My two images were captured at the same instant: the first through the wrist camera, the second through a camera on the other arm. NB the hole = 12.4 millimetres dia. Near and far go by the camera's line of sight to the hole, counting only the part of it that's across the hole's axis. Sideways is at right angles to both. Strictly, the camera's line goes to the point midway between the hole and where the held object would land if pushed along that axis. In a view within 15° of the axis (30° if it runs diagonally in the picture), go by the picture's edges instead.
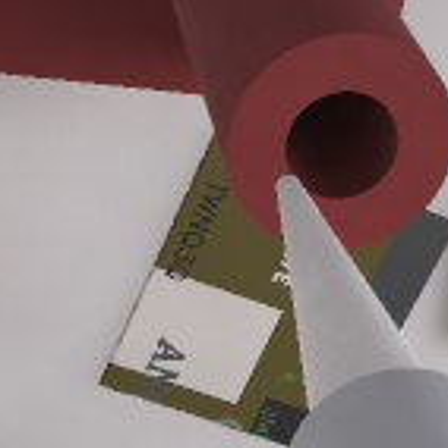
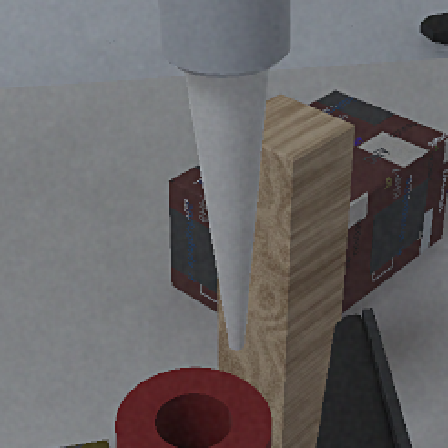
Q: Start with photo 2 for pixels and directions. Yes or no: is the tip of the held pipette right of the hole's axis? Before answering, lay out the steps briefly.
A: Leading end at (236, 345), hole at (193, 420)
Gap along the axis ≈ 12.2 mm
Pushed straight in, it lands at (236, 403)
Its miss has a component of 42.5 px right
Scale that way ≈ 6.21 px/mm
Offset = 42.5 / 6.21 = 6.8 mm
So: Yes
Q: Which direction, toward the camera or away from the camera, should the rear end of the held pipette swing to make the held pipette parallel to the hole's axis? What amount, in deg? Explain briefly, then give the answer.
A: Leading end at (236, 345)
50 mm back along its center line: (226, 53)
If it were straight, that would be at (239, 57)
The difference has a component of 4.3 px away from the camera
At about 3.21 px/mm, that's 4.3 / 3.21 = 1.3 mm
Its rear end leans asin(1.3 / 50) = 1° that way, so its leading end points toward the camera
So: Toward, 1 degree
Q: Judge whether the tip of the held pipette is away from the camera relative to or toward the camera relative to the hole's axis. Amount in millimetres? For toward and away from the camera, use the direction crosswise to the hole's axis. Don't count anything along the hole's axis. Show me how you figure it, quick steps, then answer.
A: Photo 2: leading end at (236, 345), hole at (193, 420)
Photo 1: leading end at (287, 185), hole at (341, 146)
Let g be the gap along the axis, d the offset away from photo 2's camera, and s the offset to the right in photo 2
s ≈ 6.8 mm
In photo 2 it looks 11.3 mm out along the axis: 0.71 g + 0.7 d - 0.02 s = 11.3
In photo 1 it looks -6.6 mm across the axis (right is positive): -0.89 d - 0.45 s = -6.6
Solving: g = 12.2 mm, d = 4.0 mm
So: Away, 4.0 mm
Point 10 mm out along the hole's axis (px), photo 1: (359, 182)
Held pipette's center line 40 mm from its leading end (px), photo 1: (365, 389)
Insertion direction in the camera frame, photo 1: [-0.08, -0.56, 0.83]
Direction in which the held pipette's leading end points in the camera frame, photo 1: [-0.09, -0.59, 0.80]
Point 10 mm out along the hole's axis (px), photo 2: (192, 373)
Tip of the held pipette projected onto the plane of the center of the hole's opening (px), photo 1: (270, 141)
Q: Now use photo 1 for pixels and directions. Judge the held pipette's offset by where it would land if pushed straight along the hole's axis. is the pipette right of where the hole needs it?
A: no
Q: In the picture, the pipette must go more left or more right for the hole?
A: More right
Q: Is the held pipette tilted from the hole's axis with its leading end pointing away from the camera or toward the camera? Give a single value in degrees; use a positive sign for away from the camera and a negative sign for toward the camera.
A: -3
